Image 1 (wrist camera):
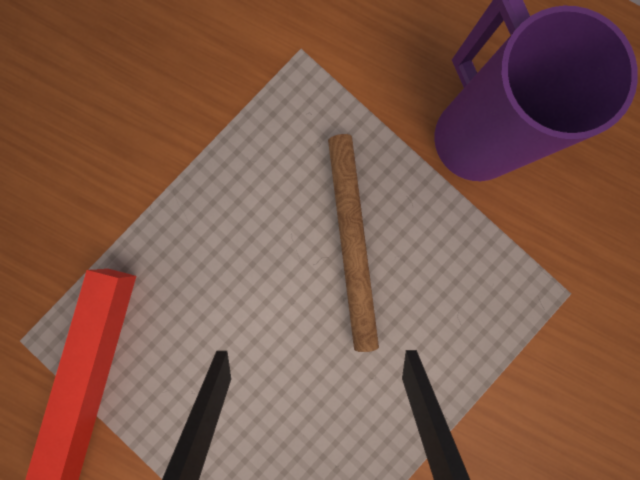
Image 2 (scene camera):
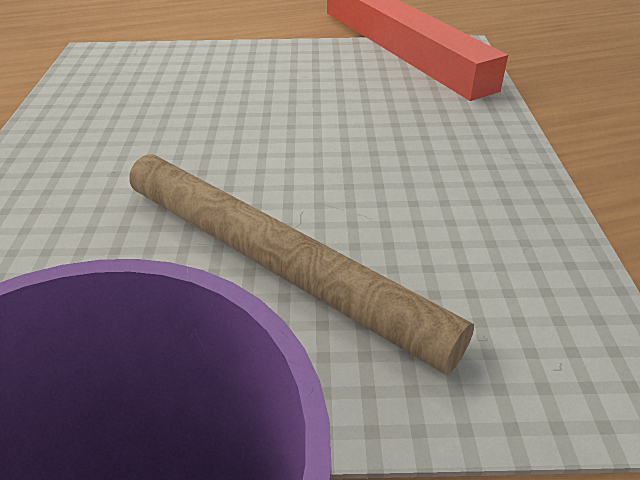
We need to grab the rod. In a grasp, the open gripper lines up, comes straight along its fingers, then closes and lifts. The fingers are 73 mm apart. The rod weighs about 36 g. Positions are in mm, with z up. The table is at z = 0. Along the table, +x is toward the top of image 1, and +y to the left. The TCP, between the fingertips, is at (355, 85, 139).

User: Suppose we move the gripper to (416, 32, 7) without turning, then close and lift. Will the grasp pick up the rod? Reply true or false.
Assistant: true

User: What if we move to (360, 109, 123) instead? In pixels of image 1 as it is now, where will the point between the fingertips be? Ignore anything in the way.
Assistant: (266, 341)

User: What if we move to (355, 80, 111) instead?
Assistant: (327, 343)
